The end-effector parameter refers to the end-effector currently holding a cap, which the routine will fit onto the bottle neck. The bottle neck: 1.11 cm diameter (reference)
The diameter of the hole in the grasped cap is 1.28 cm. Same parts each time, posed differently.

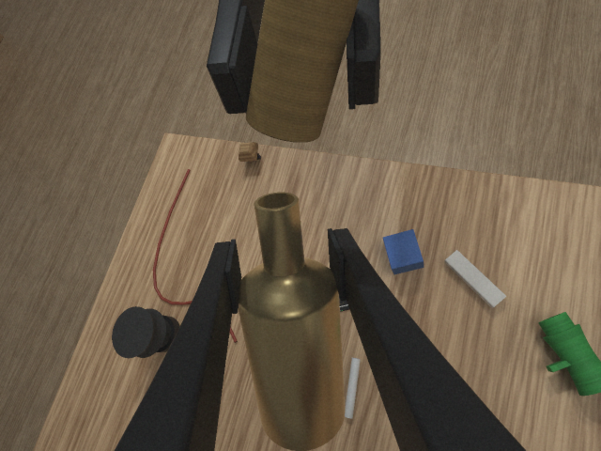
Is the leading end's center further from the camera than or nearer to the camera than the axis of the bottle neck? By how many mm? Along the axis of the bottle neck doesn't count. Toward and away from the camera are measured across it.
nearer, 6.7 mm
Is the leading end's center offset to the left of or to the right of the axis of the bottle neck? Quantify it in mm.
right, 3.6 mm
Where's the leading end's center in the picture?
[283, 126]
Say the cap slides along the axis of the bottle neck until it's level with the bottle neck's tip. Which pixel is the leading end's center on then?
[292, 210]
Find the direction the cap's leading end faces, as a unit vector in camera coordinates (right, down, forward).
[-0.23, 0.81, 0.54]

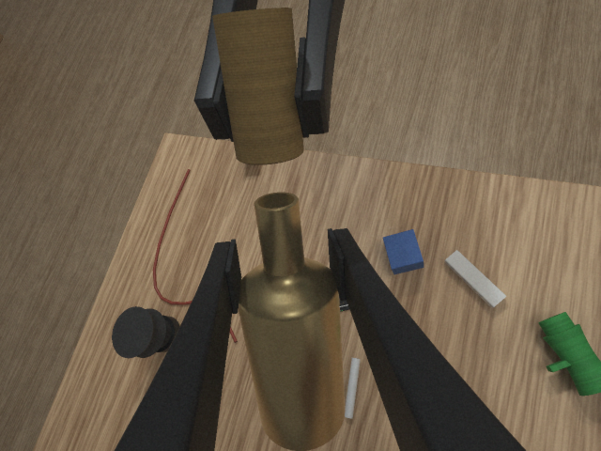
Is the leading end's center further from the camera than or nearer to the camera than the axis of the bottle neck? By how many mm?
0.0 mm
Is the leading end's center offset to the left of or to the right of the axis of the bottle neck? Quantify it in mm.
0.0 mm
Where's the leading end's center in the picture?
[270, 154]
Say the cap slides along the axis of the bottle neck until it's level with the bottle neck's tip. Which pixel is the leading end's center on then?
[276, 200]
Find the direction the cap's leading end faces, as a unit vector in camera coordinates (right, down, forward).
[0.09, 0.89, 0.44]

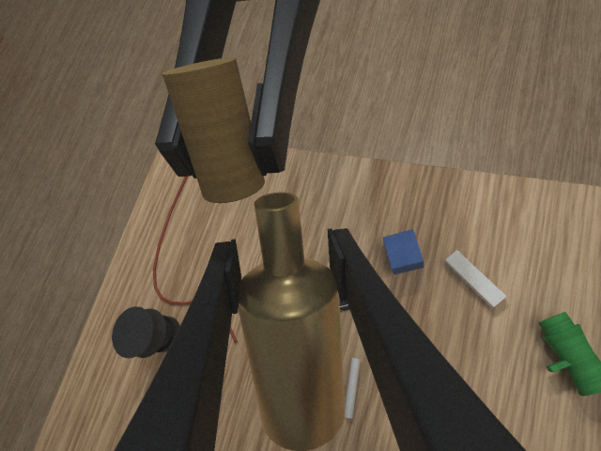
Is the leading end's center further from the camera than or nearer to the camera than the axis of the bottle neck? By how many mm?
further, 4.2 mm
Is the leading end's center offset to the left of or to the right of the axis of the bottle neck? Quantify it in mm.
left, 9.9 mm
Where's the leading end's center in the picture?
[234, 188]
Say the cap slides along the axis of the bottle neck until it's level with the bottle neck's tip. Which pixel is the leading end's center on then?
[236, 199]
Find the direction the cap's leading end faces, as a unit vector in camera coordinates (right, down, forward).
[0.17, 0.86, 0.49]

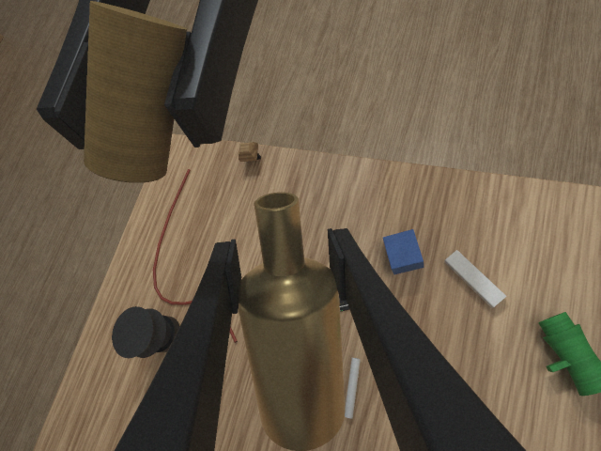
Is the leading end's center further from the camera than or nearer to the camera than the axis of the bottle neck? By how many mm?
nearer, 0.9 mm
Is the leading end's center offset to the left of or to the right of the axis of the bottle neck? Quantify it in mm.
left, 30.9 mm
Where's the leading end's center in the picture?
[127, 167]
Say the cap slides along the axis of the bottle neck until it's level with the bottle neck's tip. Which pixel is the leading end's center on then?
[145, 227]
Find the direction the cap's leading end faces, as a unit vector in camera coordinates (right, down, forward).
[-0.28, 0.86, 0.42]

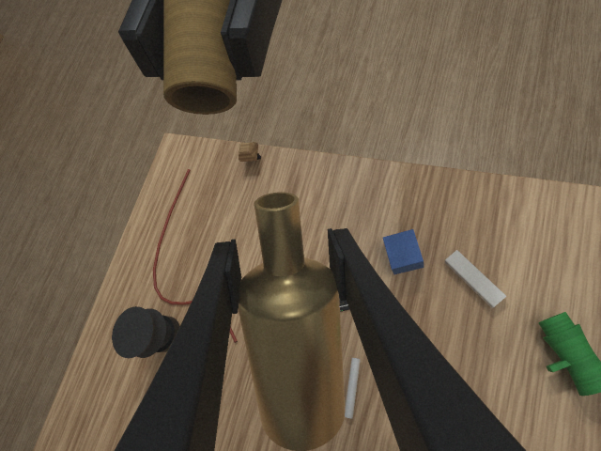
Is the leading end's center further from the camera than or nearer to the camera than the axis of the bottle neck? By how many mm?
further, 4.6 mm
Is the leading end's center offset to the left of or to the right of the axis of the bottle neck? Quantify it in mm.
left, 13.6 mm
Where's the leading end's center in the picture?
[201, 100]
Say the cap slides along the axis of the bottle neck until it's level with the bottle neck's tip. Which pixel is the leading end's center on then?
[221, 201]
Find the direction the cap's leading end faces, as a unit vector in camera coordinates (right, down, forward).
[0.05, 0.99, -0.14]

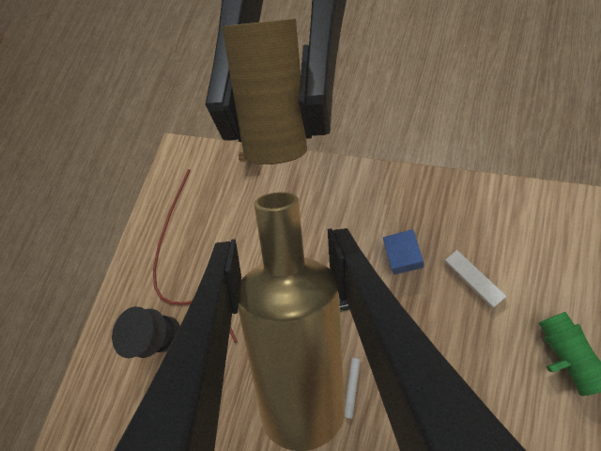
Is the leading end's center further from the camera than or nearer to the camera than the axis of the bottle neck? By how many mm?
further, 6.1 mm
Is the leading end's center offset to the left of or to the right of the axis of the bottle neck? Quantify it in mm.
right, 1.3 mm
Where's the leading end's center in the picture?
[275, 153]
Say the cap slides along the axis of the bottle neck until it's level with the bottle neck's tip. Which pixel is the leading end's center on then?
[280, 190]
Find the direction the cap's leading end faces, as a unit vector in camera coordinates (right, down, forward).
[0.09, 0.88, 0.47]

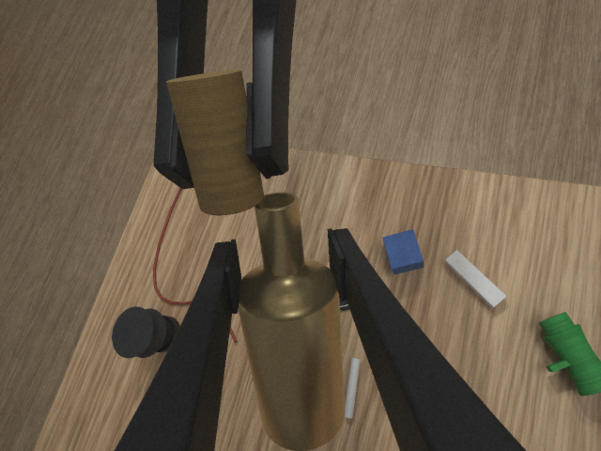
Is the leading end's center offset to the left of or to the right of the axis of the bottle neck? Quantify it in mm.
left, 10.6 mm
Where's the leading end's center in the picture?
[232, 201]
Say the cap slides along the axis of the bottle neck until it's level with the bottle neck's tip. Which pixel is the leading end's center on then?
[233, 205]
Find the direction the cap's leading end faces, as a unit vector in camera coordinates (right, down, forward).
[0.13, 0.89, 0.43]

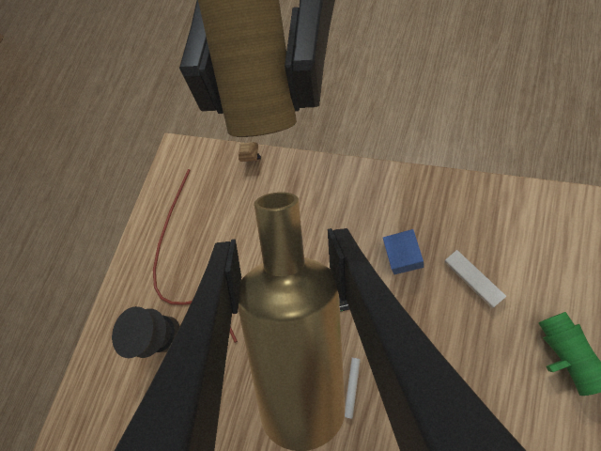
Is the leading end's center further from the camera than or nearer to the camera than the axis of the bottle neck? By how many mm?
further, 1.1 mm
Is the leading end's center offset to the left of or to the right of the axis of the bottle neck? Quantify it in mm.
left, 1.0 mm
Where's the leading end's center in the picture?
[262, 127]
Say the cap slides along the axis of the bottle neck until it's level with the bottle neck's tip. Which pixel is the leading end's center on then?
[271, 199]
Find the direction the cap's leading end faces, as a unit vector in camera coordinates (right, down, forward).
[0.14, 0.89, 0.43]
